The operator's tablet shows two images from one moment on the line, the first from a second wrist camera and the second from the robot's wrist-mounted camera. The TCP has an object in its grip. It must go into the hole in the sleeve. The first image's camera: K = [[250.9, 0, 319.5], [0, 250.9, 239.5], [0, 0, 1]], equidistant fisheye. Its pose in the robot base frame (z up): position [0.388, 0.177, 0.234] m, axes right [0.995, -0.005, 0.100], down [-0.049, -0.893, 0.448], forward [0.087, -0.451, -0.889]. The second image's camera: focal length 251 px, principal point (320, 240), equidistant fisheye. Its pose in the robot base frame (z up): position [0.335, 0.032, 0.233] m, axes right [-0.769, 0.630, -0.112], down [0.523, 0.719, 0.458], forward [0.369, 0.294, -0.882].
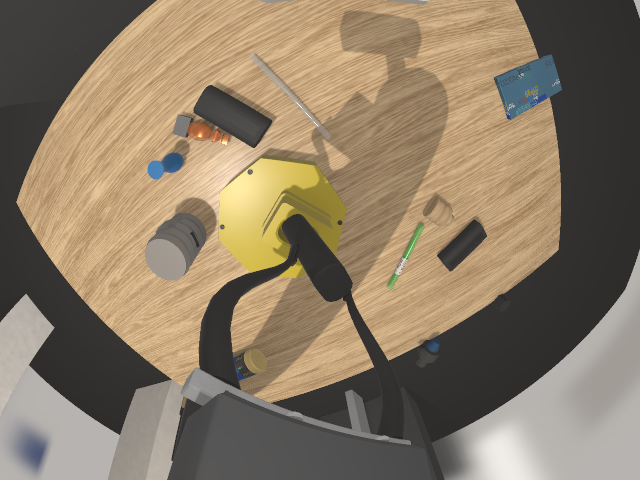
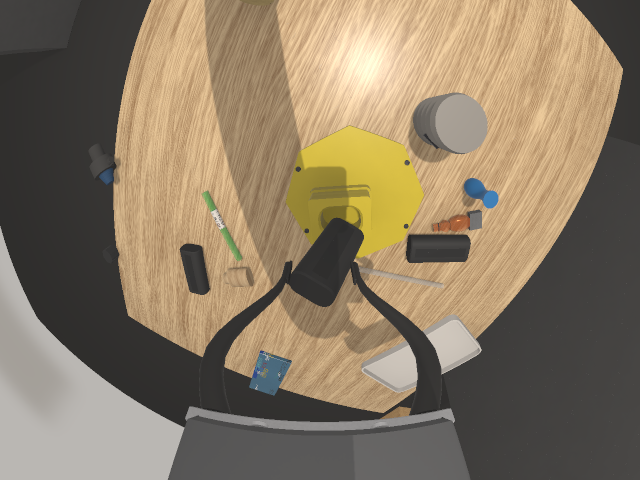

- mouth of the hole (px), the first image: (297, 235)
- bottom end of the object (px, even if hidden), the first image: (297, 230)
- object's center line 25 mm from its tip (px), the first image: (309, 247)
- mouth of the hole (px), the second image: (340, 221)
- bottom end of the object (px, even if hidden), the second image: (345, 232)
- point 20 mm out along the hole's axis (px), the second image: (339, 232)
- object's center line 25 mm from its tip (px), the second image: (334, 250)
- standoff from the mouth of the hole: 7.2 mm
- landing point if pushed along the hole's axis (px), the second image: (346, 228)
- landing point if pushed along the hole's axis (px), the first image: (297, 226)
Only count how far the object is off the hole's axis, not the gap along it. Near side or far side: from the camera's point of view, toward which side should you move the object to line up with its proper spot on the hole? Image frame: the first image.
Far side
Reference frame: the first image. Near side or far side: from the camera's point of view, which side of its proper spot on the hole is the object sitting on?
Near side
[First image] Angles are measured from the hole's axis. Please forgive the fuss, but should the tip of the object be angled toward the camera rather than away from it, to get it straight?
No
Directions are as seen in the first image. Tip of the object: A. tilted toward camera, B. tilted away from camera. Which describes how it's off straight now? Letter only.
A
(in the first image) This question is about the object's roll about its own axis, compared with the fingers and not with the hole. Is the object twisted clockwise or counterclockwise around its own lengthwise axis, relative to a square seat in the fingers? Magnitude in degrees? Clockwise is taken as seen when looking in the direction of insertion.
21° clockwise
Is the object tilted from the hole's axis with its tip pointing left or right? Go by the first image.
left
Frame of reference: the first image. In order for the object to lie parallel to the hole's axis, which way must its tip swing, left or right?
right
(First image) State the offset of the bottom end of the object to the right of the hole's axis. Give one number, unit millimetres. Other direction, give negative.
+0.4
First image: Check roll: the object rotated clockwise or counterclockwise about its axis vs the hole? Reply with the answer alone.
clockwise
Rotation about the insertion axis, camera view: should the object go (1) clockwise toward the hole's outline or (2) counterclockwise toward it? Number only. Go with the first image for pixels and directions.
2
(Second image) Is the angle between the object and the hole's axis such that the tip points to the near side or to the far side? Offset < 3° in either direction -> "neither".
near side
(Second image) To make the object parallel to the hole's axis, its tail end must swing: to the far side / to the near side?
near side
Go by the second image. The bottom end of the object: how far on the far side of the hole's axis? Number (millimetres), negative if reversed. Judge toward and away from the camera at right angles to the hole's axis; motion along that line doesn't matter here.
+6.0
